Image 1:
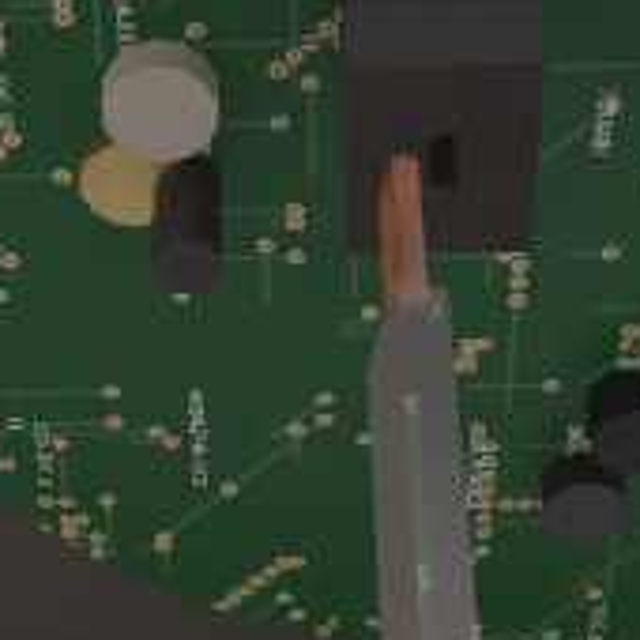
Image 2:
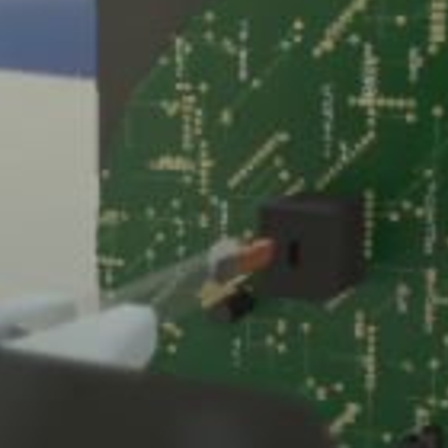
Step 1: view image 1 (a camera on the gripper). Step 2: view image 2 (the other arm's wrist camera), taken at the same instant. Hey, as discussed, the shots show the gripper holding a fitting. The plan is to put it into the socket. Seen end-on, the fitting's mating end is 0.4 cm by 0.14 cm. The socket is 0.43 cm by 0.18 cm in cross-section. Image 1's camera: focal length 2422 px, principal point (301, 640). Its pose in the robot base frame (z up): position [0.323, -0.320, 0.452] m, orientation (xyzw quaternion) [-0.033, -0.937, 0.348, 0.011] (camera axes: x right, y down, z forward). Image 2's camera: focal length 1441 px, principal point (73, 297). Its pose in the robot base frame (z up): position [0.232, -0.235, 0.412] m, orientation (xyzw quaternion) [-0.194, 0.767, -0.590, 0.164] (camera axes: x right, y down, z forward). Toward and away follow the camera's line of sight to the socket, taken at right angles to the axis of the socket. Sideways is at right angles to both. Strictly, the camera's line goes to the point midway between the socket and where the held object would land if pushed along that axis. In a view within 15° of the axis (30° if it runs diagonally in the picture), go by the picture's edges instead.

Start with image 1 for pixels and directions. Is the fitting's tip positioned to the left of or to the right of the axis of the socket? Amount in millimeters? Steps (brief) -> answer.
Leading end at (395, 166), socket at (442, 162)
Gap along the axis ≈ 1.7 mm
Pushed straight in, it lands at (394, 148)
Its miss has a component of 47.2 px to the left
Scale that way ≈ 17.43 px/mm
Offset = 47.2 / 17.43 = 2.7 mm
Answer: left, 2.7 mm
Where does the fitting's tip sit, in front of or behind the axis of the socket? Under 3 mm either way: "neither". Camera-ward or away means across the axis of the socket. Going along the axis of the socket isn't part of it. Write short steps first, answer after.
Image 1: leading end at (395, 166), socket at (442, 162)
Image 2: leading end at (270, 247), socket at (293, 254)
Let g be the gap along the axis, d the offset away from image 1's camera, and s the offset to the right in image 1
s ≈ -2.7 mm
In image 1 it looks -0.1 mm out along the axis: 0.62 g + 0.78 d + 0.01 s = -0.1
In image 2 it looks -2.4 mm across the axis (down is positive): 0.91 d + 0.4 s = -2.4
Solving: g = 1.7 mm, d = -1.5 mm
Answer: neither
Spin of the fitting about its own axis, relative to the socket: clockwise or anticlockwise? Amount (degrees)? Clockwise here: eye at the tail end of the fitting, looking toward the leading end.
clockwise, 13 degrees
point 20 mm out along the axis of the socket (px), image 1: (464, 403)
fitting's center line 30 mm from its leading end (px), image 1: (422, 553)
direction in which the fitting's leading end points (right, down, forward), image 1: [-0.02, -0.76, 0.65]
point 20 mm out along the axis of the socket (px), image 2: (232, 283)
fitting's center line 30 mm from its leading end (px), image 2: (173, 292)
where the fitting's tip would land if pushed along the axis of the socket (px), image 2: (275, 245)
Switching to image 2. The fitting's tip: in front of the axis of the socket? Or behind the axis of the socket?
behind
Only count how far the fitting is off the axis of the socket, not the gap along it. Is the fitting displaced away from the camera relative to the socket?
Yes
